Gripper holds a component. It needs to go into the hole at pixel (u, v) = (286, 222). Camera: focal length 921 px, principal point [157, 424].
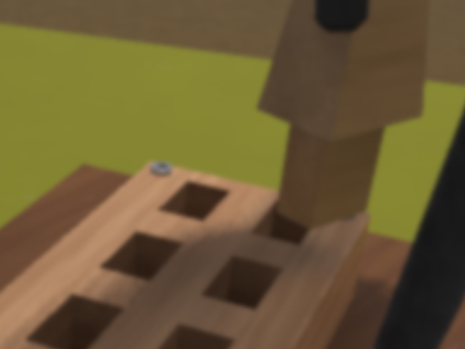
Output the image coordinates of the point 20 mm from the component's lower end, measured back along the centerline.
[338, 120]
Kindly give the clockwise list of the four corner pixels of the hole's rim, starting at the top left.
[275, 201], [322, 212], [299, 245], [249, 233]
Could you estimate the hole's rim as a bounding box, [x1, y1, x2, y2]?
[249, 201, 322, 245]
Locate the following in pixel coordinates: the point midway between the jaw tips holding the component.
[362, 8]
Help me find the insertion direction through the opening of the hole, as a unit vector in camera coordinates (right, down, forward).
[-0.06, 0.78, 0.62]
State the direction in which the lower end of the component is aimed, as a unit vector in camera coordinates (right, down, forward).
[-0.07, 0.79, 0.61]
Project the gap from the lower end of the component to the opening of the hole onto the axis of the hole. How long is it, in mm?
10 mm
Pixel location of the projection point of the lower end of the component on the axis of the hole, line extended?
[293, 182]
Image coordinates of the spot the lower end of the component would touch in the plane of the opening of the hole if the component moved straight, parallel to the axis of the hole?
[313, 253]
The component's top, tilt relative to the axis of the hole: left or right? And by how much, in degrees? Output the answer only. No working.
0°
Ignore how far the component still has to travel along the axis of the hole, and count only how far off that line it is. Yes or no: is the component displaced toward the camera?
Yes
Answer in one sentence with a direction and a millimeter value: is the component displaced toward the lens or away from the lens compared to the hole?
It is displaced 13 mm toward the lens.
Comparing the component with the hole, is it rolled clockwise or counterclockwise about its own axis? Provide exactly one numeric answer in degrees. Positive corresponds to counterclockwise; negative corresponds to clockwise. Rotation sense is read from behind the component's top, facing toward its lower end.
-27
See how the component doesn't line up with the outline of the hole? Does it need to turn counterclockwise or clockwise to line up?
counterclockwise
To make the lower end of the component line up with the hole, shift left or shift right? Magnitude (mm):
7 mm left
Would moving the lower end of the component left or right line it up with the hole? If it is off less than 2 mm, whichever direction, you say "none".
left
